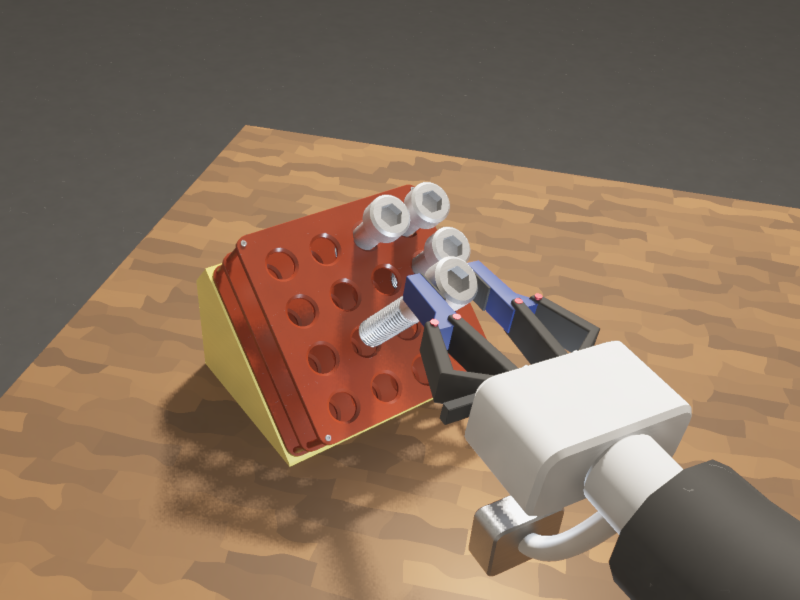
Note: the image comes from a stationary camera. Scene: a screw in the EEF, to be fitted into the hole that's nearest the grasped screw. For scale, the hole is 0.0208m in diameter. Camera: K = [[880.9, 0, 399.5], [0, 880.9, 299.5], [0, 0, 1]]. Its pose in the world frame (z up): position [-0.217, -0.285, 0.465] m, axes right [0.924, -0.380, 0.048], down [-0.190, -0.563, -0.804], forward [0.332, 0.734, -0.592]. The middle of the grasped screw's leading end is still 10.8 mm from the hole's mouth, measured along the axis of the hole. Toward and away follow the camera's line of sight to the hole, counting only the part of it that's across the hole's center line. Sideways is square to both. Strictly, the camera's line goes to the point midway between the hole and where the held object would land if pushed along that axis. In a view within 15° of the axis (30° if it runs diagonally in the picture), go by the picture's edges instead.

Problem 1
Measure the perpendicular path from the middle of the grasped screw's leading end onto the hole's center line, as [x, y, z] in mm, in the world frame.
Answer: [0.4, -2.0, -1.8]
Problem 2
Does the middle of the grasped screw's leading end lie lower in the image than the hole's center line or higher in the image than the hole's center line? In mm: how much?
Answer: Higher, 3 mm
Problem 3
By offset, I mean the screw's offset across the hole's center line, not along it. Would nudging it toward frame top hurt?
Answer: Yes
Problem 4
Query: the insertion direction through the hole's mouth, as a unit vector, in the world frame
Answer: [-0.16, 0.64, -0.75]
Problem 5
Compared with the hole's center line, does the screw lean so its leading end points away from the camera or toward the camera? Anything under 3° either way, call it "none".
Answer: Toward
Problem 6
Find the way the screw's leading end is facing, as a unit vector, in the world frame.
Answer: [-0.26, 0.59, -0.76]
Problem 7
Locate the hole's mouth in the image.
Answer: (366, 340)
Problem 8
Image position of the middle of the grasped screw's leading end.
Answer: (370, 333)
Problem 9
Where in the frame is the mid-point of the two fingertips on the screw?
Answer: (441, 279)
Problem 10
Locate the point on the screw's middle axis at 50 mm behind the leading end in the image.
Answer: (407, 310)
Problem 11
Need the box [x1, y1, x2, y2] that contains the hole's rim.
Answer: [352, 326, 379, 355]
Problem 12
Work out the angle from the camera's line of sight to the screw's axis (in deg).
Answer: 34°
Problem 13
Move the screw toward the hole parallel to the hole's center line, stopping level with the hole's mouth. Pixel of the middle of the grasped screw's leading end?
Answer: (364, 337)
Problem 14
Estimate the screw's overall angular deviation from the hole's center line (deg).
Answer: 7°
